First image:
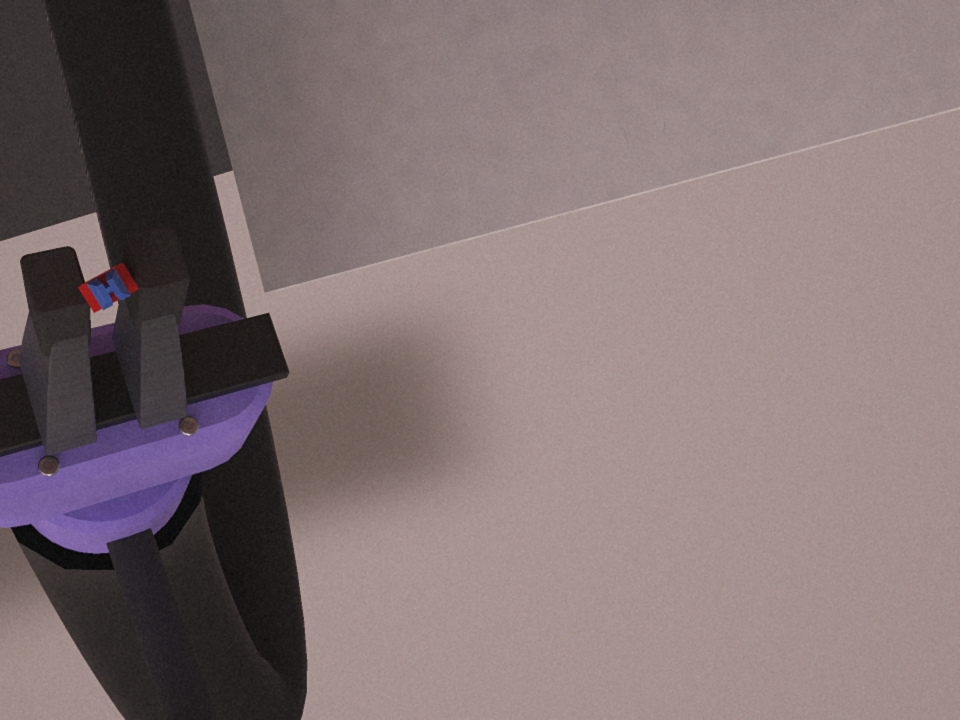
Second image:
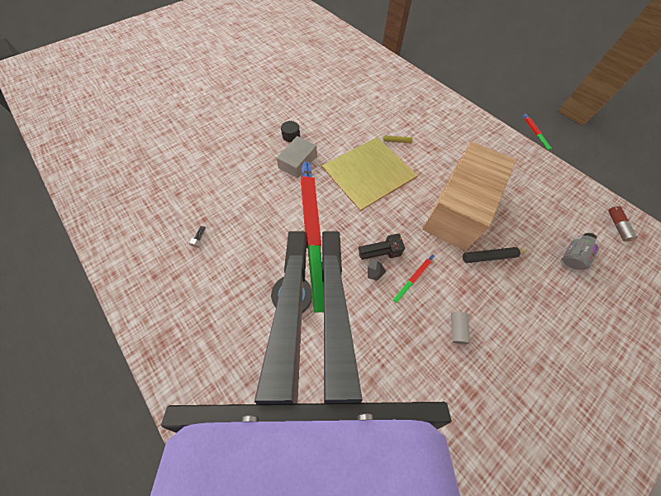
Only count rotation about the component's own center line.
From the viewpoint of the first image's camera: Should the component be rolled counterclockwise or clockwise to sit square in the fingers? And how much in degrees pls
clockwise, 16 degrees

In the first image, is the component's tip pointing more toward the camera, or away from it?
toward
